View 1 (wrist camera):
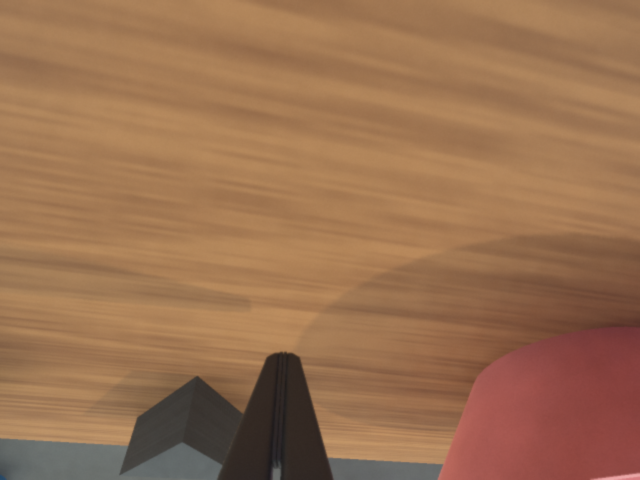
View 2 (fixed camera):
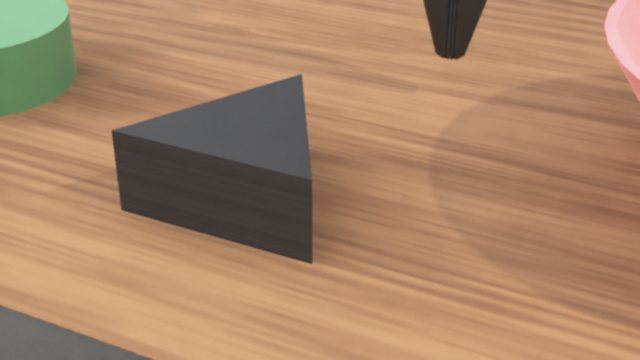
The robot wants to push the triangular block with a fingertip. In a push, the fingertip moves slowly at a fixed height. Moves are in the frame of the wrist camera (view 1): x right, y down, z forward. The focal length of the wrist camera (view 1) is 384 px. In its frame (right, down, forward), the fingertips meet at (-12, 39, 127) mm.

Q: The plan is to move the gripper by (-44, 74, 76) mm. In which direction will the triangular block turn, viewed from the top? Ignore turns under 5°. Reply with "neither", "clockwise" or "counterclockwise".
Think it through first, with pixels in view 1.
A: The push goes from (284, 357) to (214, 453).
In view 1, it goes mostly down.
The center of mass is at (192, 436). Projected to the push's height, it's at (190, 444).
The push's line passes right of the center of mass.
Pushing down, right of the center of mass, turns it clockwise.
Answer: clockwise

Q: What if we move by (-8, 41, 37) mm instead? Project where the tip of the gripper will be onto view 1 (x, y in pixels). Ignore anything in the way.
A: (274, 426)

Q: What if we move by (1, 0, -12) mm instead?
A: (283, 369)

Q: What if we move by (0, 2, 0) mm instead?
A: (284, 362)
